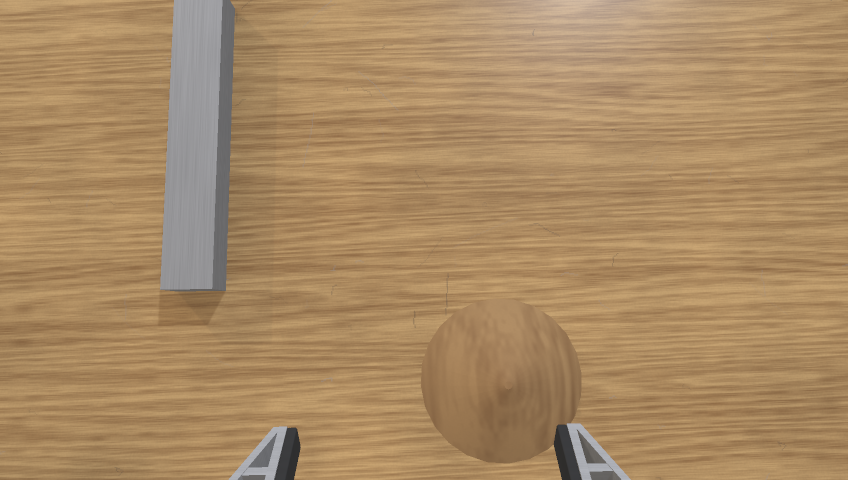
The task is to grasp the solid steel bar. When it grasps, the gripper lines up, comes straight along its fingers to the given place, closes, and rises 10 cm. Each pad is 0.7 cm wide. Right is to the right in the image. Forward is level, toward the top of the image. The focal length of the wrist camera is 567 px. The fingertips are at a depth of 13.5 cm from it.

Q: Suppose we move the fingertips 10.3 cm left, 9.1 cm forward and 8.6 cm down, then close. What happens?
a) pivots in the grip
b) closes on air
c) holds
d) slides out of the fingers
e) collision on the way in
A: c

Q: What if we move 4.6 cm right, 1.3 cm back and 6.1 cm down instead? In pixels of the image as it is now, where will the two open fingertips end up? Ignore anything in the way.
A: (471, 438) and (649, 436)

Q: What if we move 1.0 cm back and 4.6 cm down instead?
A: (330, 440) and (523, 438)
